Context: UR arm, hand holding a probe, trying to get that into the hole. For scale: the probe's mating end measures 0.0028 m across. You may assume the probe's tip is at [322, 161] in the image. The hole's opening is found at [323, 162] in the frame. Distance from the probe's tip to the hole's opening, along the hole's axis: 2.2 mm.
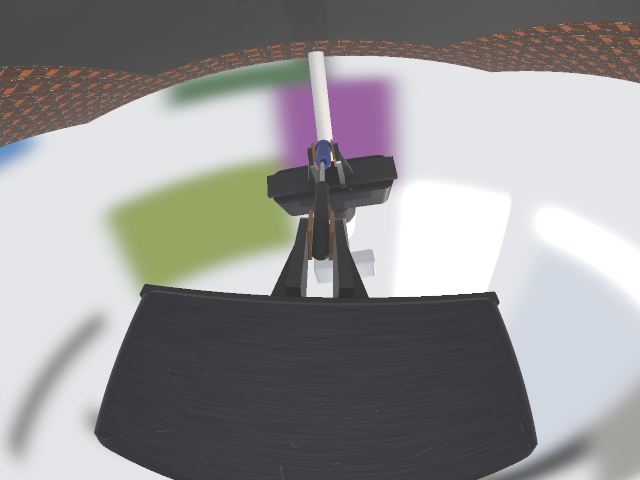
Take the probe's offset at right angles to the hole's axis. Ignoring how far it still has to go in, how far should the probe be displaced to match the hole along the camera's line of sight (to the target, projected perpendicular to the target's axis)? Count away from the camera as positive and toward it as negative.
+2 mm

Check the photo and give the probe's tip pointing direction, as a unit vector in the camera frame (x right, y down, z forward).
[0.03, -0.65, 0.76]

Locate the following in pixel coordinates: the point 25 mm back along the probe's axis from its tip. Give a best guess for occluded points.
[322, 176]

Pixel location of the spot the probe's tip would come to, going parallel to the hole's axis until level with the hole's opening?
[322, 160]

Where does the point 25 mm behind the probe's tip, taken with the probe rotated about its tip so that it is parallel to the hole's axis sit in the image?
[322, 176]
